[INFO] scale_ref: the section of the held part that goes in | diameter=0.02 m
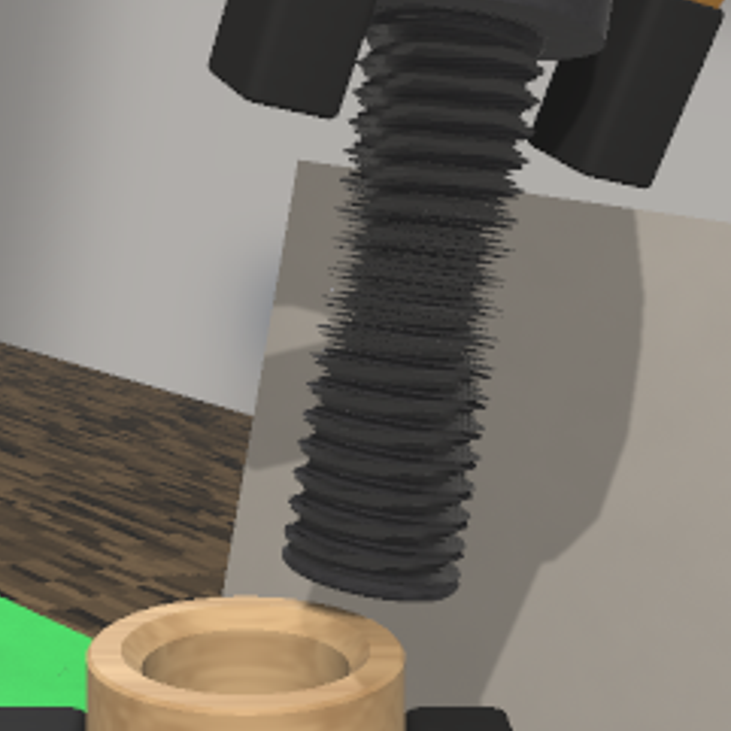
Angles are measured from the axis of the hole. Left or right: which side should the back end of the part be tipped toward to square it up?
Left

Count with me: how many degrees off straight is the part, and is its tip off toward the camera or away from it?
2 degrees, toward the camera.

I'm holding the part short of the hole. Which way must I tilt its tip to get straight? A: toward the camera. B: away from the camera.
B

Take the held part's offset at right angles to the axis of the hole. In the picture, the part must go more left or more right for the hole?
More left

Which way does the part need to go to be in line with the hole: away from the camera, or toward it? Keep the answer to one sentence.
It needs to go toward the camera.

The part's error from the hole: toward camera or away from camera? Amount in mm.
Away from camera, 13.1 mm.
